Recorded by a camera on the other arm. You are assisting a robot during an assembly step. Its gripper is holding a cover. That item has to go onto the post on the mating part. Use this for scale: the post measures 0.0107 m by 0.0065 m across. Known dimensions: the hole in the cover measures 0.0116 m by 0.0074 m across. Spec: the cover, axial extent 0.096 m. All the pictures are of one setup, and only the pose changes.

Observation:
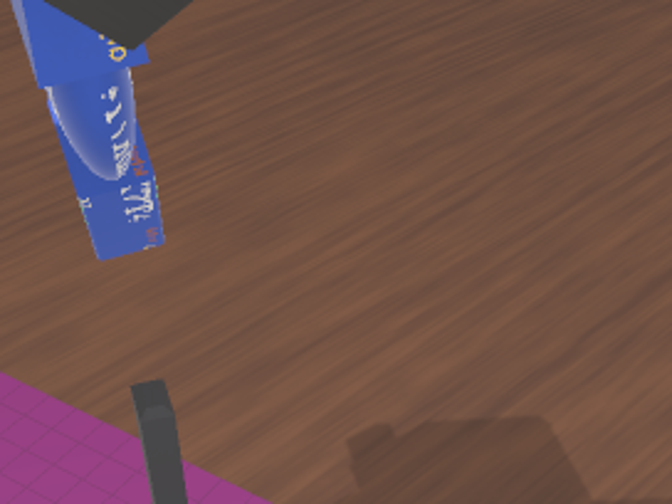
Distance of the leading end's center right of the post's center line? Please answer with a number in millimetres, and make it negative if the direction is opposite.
-0.2
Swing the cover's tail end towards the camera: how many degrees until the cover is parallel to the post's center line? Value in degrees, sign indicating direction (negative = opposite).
-34
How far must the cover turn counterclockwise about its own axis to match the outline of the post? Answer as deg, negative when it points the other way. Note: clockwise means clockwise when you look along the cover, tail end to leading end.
-3
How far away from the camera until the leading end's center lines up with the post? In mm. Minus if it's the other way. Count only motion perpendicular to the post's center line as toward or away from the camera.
-10.1
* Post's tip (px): [151, 393]

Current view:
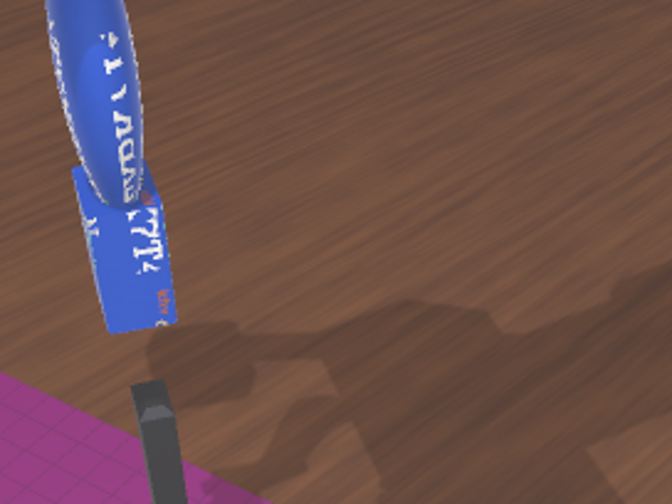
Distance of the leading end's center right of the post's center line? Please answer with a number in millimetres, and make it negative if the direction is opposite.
0.0
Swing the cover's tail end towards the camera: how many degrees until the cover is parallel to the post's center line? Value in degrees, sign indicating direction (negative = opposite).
0
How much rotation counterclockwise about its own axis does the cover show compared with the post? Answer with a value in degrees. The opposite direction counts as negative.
0
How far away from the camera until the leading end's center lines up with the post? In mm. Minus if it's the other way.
0.0
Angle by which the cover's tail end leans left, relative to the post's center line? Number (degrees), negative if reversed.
0
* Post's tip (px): [151, 393]

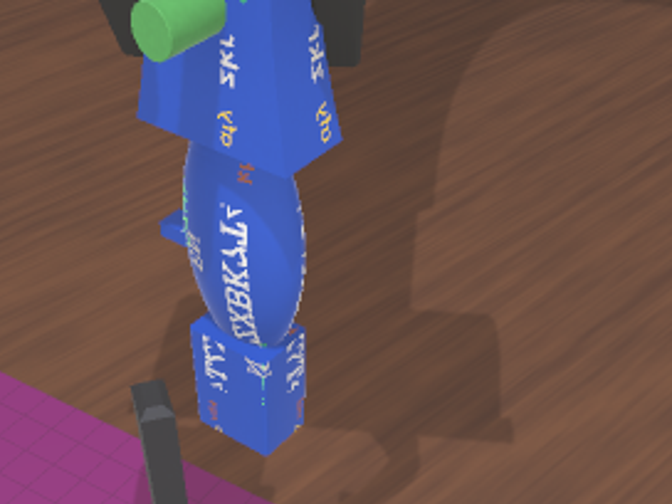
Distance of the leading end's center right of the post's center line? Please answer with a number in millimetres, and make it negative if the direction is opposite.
17.6
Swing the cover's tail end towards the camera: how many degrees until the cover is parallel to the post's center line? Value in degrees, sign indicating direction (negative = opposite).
-2
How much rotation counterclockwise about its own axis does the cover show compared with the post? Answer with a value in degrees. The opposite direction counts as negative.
37
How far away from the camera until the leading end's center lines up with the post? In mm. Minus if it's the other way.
10.7
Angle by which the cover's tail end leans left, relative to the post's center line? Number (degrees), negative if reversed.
0
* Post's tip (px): [151, 393]

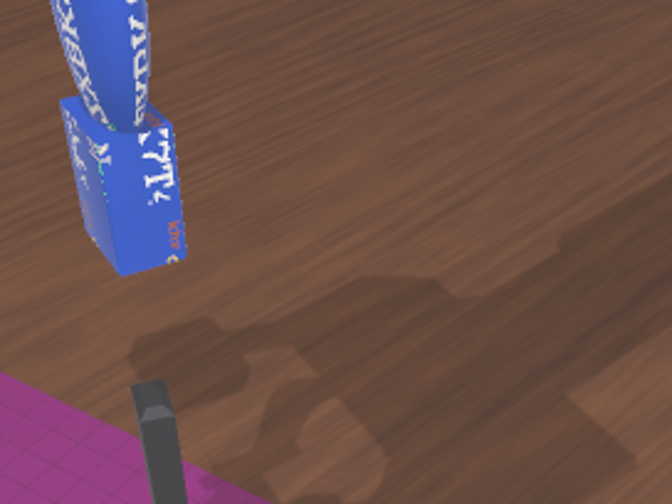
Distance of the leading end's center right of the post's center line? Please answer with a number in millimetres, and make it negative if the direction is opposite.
1.6
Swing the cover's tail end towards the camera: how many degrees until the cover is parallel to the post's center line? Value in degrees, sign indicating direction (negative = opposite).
0
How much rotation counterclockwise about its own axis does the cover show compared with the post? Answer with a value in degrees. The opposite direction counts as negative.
12
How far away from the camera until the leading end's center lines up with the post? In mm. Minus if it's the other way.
-0.2
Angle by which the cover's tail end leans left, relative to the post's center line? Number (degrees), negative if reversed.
0
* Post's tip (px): [151, 393]

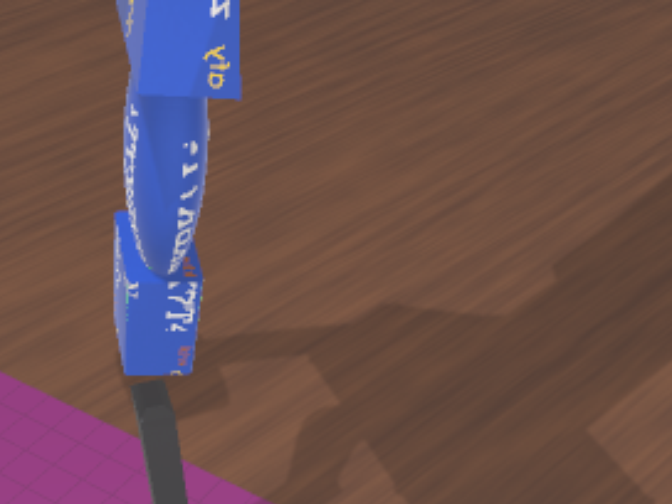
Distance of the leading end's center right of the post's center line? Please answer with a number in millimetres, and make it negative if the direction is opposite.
1.6
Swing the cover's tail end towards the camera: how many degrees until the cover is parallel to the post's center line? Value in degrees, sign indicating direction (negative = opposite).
-10
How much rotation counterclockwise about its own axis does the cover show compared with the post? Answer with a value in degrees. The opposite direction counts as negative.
-3
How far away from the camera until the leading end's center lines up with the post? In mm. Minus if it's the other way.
2.5
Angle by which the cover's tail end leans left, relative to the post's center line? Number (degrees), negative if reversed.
-9
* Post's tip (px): [151, 393]

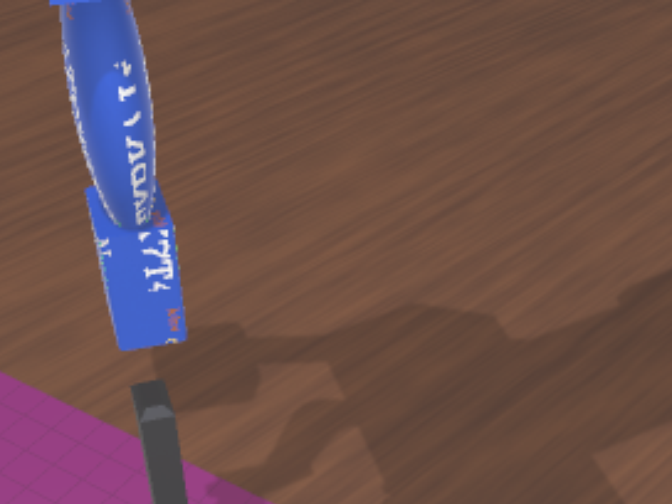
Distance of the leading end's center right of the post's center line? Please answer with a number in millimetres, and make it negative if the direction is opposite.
1.3
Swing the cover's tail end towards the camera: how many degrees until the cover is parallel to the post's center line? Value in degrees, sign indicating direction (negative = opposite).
0
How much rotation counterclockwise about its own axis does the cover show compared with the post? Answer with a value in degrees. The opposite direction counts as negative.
-1
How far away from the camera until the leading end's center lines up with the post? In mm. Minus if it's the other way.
0.5
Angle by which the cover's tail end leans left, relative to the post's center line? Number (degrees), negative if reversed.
0
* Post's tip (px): [151, 393]
